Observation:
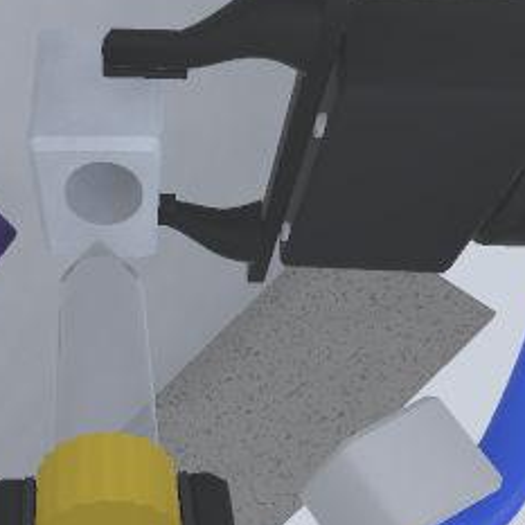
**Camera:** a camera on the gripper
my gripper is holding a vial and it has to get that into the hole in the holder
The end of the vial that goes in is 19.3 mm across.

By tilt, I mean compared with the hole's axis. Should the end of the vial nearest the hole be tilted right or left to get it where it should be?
right

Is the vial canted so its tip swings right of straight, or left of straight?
Left

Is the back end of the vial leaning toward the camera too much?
Yes

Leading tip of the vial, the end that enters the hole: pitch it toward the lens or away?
Toward the lens

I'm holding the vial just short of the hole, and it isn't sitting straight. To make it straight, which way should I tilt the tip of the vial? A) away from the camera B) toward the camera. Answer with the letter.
B

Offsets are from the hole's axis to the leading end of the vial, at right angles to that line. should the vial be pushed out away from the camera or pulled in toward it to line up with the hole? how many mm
pushed out away from the camera, 4.4 mm

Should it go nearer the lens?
No
